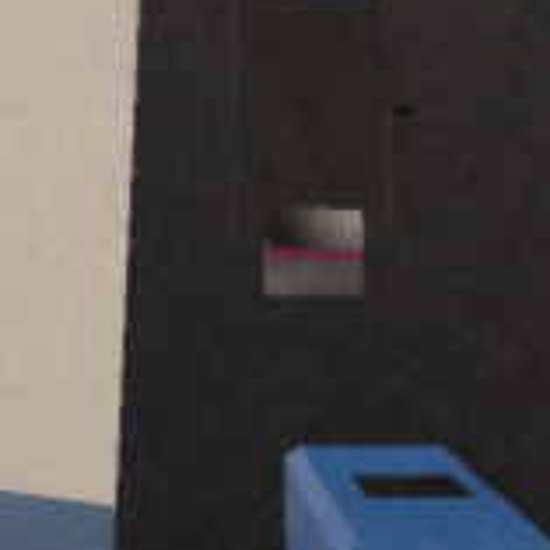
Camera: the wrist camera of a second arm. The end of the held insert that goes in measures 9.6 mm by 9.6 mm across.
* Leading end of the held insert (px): x=311, y=295
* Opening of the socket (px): x=410, y=485
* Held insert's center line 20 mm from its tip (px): x=310, y=106
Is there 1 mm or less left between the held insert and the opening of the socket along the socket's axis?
No
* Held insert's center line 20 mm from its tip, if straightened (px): x=306, y=105
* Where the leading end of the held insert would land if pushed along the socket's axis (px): x=316, y=489
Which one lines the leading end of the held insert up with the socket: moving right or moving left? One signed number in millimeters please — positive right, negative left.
9.6
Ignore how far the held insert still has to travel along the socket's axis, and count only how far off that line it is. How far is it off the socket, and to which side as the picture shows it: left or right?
9.6 mm to the left
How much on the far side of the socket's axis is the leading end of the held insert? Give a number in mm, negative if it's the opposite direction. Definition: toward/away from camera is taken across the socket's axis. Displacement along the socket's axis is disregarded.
-3.1
